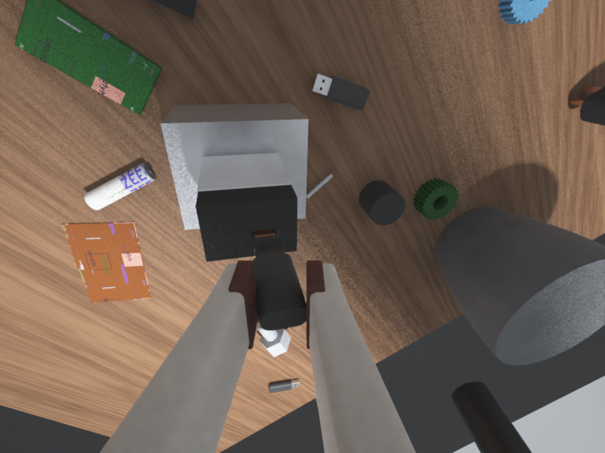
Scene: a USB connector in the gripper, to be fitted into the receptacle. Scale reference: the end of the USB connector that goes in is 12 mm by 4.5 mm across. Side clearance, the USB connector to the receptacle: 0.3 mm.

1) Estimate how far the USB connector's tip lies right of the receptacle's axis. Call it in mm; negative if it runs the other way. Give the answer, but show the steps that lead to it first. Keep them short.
Tip at (267, 246), receptacle at (265, 234)
Gap along the axis ≈ 9.3 mm
Pushed straight in, it lands at (265, 234)
Its miss has a component of 0.1 px right
Scale that way ≈ 2.16 px/mm
Offset = 0.1 / 2.16 = 0.0 mm
=> 0.0
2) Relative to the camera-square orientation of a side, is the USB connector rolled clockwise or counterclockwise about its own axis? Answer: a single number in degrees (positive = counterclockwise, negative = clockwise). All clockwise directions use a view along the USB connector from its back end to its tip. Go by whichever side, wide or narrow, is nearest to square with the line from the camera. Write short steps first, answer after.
Across its tip, its midline runs from (254, 247) to (281, 244)
Square to the camera, that would run from (254, 249) to (281, 243)
So it's rolled about 8° clockwise
=> -8
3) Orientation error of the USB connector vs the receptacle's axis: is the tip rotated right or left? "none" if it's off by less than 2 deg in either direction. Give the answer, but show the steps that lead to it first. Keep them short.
Tip at (267, 246)
30 mm back along its center line: (278, 292)
If it were straight, that would be at (278, 294)
The difference has a component of 0.7 px right
At about 2.84 px/mm, that's 0.7 / 2.84 = 0.2 mm
Its back end leans asin(0.2 / 30) = 0° that way
=> none
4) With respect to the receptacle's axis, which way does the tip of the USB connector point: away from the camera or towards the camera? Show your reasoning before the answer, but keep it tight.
Tip at (267, 246)
30 mm back along its center line: (278, 292)
If it were straight, that would be at (278, 294)
The difference has a component of 2.4 px towards the camera
At about 2.02 px/mm, that's 2.4 / 2.02 = 1.2 mm
Its back end leans asin(1.2 / 30) = 2° that way, so its tip points away from the camera
=> Away
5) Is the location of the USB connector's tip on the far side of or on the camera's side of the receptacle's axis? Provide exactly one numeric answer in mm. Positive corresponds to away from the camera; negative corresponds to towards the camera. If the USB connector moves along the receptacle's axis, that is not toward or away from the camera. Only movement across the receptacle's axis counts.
-0.1
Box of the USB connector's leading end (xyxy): [253, 240, 281, 252]
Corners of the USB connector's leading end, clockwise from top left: (253, 243), (281, 240), (281, 248), (254, 252)
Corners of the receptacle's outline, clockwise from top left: (251, 231), (278, 228), (279, 237), (252, 240)
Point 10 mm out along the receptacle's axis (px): (268, 247)
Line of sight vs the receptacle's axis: 34 deg
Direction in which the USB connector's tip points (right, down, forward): [-0.22, -0.49, 0.84]
